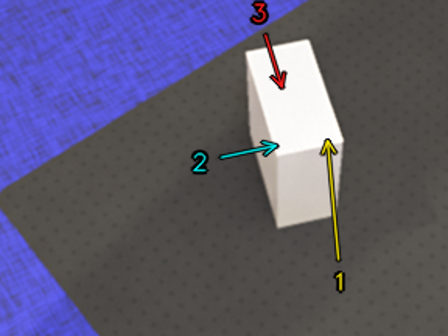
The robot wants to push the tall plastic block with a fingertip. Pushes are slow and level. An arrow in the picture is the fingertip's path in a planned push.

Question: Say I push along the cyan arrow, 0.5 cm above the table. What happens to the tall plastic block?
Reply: It slides, and turns clockwise by about 20° (seen from above).
